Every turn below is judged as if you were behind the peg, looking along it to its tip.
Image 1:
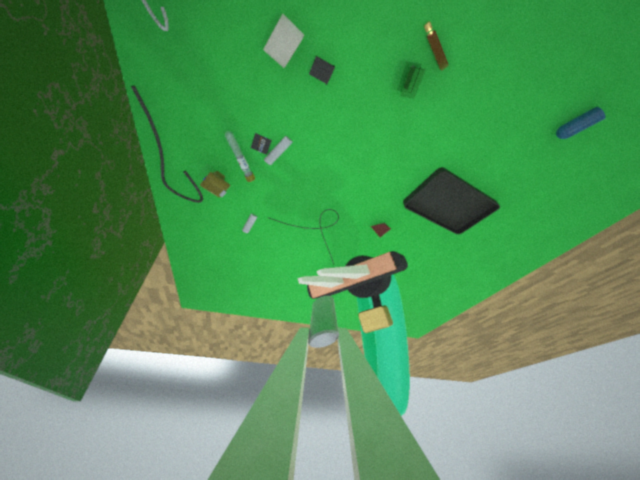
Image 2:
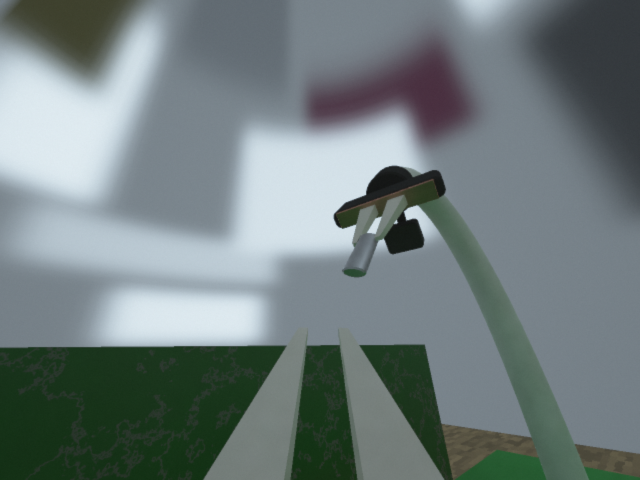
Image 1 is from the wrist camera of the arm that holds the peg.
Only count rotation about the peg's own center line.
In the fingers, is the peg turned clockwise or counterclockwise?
Counterclockwise
